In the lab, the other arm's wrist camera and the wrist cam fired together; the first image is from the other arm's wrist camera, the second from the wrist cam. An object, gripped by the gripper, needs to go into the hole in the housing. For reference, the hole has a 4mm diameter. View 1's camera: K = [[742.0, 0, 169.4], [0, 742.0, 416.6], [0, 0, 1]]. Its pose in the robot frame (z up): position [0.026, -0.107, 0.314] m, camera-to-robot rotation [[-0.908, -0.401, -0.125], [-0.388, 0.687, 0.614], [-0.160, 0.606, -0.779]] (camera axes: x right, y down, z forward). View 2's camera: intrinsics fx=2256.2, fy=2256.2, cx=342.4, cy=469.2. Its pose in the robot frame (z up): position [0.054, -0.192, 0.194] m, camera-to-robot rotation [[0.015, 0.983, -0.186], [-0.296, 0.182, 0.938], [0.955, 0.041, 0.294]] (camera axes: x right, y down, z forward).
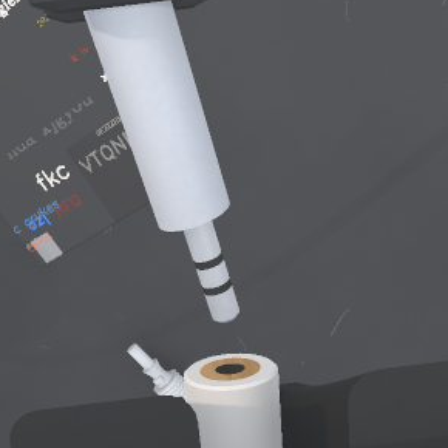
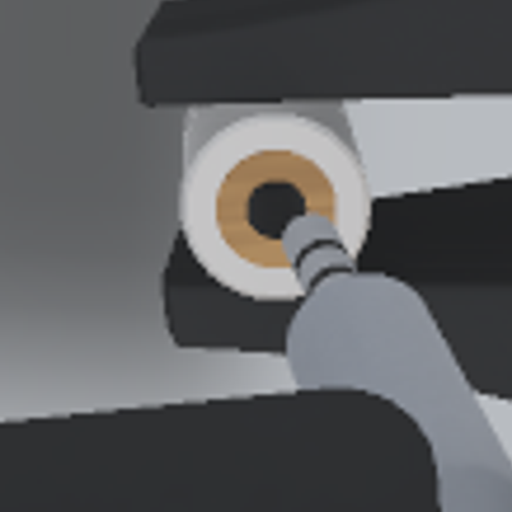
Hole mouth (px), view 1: [230, 369]
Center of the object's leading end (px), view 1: [227, 317]
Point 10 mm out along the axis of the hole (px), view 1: [224, 295]
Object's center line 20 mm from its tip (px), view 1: [177, 164]
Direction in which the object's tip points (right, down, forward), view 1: [0.32, 0.78, 0.54]
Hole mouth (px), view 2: [276, 209]
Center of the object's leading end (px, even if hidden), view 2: [308, 235]
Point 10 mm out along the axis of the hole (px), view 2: [280, 247]
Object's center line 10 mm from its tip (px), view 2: [343, 309]
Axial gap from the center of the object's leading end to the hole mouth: 8 mm
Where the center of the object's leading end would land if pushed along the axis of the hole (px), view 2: [303, 206]
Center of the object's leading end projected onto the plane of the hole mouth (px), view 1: [231, 373]
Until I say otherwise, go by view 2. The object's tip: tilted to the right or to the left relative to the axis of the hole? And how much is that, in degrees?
10° left
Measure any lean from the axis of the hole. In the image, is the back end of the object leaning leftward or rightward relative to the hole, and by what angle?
Rightward, 10°
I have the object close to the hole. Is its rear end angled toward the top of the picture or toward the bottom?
Bottom
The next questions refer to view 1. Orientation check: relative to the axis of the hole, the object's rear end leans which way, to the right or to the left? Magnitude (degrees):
12° left
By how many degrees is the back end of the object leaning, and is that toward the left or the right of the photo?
12°, toward the left.
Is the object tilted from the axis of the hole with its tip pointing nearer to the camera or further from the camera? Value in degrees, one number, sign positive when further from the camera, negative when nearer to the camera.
+10
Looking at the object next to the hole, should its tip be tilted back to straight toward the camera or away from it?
Its tip should be tilted back toward the camera.
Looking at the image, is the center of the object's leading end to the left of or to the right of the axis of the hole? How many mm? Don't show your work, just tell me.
0 mm
